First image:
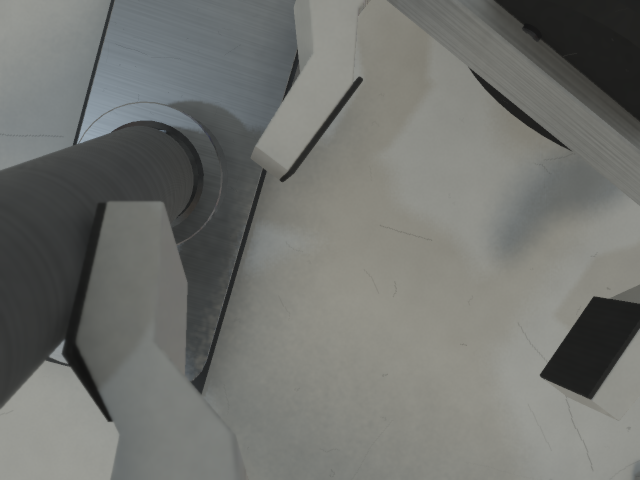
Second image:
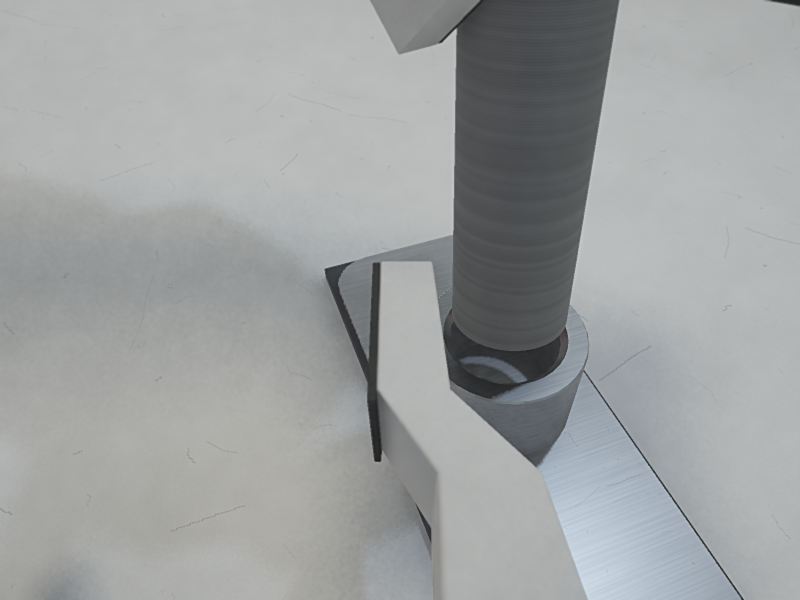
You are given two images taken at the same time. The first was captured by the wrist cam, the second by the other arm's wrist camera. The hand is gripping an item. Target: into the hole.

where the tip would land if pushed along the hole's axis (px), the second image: (505, 333)
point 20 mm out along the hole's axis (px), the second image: (515, 274)
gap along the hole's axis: 0.77 cm
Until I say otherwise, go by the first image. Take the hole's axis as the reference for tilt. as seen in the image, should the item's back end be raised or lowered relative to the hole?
it should be raised.
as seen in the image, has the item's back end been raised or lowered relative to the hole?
it's been lowered.
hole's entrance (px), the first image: (147, 177)
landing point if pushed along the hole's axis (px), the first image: (147, 177)
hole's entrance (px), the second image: (505, 333)
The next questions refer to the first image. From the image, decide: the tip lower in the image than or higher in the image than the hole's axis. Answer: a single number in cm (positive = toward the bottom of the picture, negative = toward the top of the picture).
0.00
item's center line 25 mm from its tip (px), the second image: (517, 218)
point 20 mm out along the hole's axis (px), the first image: (132, 179)
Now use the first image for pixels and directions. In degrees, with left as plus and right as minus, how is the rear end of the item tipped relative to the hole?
+4°
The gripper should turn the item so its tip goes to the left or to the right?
So the tip goes to the left.
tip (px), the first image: (142, 177)
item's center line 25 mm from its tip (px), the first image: (113, 196)
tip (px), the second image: (508, 312)
